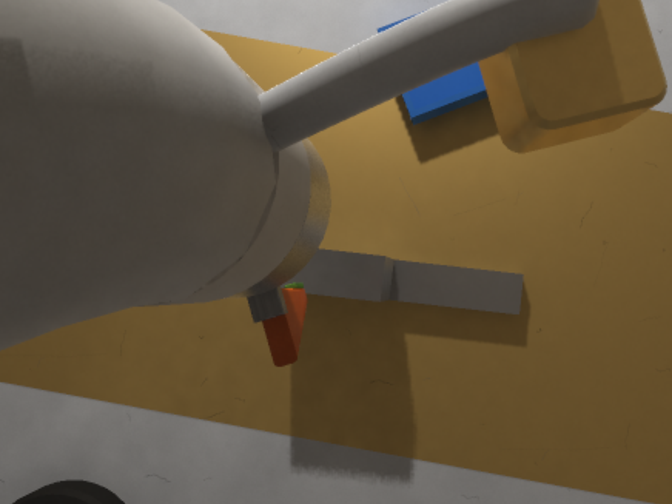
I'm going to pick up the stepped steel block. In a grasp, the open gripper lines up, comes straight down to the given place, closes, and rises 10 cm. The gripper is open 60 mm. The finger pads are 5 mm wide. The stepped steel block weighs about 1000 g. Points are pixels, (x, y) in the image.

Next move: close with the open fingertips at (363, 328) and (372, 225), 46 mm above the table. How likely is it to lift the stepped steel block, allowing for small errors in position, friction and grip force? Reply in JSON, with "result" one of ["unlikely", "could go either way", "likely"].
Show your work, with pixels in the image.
Way in: clear.
The fingers overlap it by 18 mm from their tips.
Width at the pads: 25 mm
Once gripped, the pads press on it head-on.
Weight: about 1000 g
Center of mass: (362, 276), 6 mm horizontally from the middle of where it's gripped
The pads can hold that.
Answer: {"result": "likely"}
